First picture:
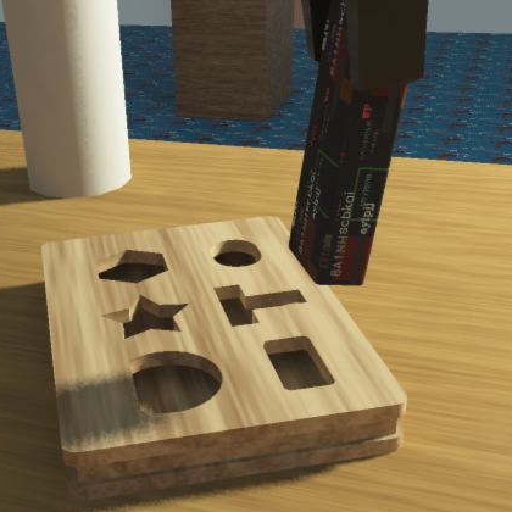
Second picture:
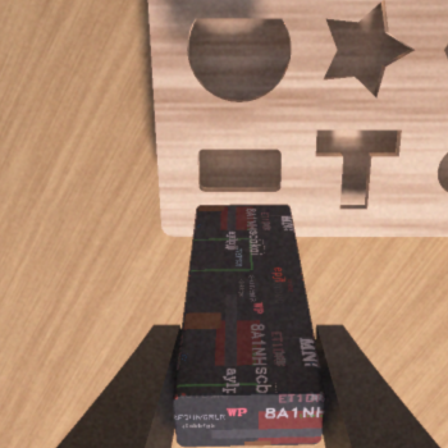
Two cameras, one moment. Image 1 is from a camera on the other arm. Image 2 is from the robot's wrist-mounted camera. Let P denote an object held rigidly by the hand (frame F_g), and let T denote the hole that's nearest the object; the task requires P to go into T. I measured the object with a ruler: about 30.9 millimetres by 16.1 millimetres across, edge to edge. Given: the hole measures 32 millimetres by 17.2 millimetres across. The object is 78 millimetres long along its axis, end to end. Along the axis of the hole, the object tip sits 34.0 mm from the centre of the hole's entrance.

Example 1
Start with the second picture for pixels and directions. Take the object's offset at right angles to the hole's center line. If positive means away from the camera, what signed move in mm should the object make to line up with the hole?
-8.6 mm
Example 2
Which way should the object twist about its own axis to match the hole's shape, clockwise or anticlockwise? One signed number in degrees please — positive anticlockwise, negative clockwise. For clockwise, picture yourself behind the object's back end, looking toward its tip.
0
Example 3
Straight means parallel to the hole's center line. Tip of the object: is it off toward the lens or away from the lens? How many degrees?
Toward the lens, 9°
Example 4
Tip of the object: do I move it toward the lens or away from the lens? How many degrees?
Away from the lens, 9°
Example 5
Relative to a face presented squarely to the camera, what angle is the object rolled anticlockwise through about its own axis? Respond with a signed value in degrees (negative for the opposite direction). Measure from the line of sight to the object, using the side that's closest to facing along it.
-1
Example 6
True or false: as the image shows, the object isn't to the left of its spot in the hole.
True
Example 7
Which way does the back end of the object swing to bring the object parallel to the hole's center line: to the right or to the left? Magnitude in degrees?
2° left
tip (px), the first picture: (324, 265)
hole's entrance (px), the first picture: (297, 361)
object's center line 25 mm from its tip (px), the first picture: (339, 189)
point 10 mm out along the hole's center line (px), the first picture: (297, 336)
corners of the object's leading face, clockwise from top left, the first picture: (286, 246), (331, 247), (365, 286), (315, 285)
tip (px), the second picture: (243, 225)
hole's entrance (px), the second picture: (239, 170)
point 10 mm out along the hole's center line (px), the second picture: (239, 178)
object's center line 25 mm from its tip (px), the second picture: (244, 269)
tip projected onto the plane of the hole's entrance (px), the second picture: (244, 192)
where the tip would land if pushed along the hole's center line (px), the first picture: (320, 355)
